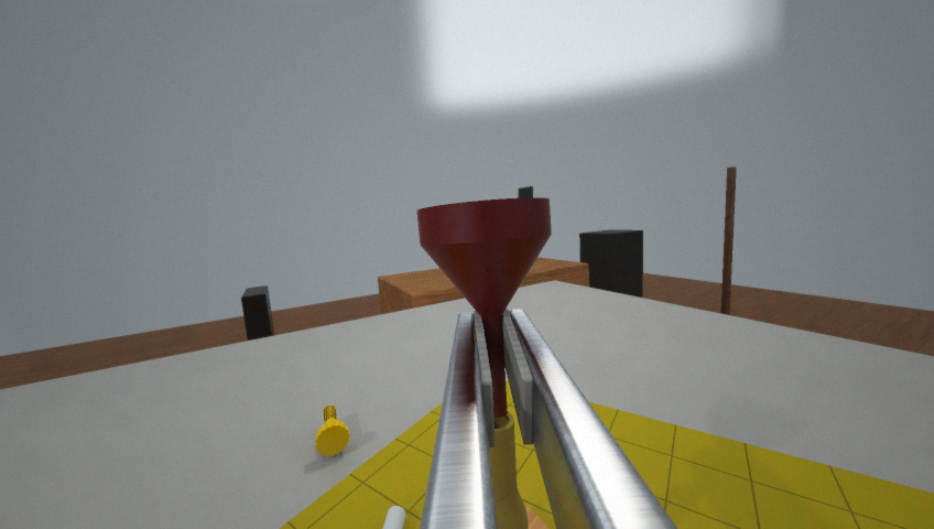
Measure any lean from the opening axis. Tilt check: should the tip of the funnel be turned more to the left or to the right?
left

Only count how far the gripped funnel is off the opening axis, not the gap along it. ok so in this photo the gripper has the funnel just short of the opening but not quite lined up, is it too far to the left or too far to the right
too far to the right

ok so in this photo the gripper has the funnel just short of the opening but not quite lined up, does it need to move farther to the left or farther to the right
farther to the left

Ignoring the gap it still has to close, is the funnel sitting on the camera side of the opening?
Yes

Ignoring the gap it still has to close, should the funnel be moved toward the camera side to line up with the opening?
No

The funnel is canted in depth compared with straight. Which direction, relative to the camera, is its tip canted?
Toward the camera

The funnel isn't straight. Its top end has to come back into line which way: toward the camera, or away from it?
toward

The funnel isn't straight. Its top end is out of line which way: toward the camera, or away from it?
away
